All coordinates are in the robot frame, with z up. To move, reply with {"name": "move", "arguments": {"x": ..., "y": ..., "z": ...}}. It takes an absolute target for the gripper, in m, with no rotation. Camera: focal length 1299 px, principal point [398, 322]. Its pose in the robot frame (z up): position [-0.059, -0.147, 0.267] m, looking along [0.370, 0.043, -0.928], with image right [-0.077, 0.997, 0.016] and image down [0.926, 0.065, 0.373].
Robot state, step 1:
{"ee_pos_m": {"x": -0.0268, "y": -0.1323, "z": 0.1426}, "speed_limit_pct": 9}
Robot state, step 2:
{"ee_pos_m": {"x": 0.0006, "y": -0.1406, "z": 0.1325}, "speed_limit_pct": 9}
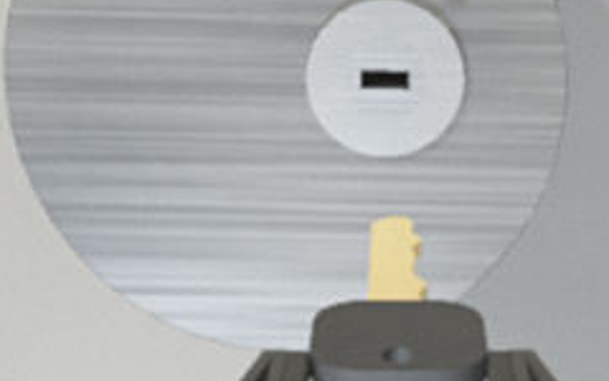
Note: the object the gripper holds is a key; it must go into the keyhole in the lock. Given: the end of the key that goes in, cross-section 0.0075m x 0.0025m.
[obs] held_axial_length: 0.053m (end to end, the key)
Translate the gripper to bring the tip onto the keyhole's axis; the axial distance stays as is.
{"name": "move", "arguments": {"x": -0.0150, "y": -0.1435, "z": 0.1325}}
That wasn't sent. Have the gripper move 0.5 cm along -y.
{"name": "move", "arguments": {"x": 0.0006, "y": -0.1456, "z": 0.1325}}
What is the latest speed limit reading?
9%
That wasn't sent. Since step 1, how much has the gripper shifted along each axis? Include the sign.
{"x": 0.0274, "y": -0.0083, "z": -0.0101}
